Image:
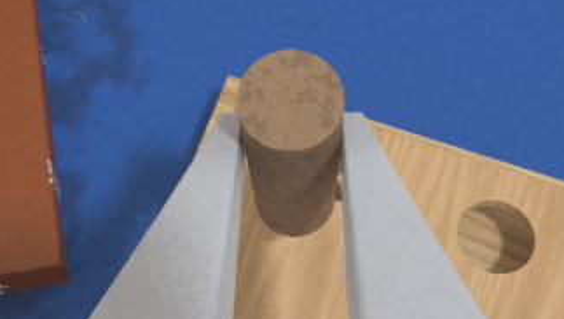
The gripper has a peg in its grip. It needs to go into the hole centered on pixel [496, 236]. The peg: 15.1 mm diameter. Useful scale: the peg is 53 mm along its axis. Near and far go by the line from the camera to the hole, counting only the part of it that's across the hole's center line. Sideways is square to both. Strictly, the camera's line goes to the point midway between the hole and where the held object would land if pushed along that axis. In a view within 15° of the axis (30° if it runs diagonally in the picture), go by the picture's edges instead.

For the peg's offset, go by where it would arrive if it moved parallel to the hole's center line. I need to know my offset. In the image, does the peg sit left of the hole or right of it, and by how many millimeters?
Left of it, 39.8 mm
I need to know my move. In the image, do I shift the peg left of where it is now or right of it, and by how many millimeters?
Right of it, 39.8 mm
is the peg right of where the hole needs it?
no
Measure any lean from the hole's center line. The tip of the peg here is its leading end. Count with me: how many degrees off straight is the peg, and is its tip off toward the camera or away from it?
10 degrees, away from the camera.
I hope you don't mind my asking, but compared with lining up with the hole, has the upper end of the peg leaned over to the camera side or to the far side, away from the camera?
Camera side
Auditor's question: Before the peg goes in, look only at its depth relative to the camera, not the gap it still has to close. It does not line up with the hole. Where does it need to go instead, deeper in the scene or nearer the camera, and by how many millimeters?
Deeper in the scene, 19.7 mm
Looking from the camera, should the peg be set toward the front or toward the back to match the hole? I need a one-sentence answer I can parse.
It should be set toward the back.
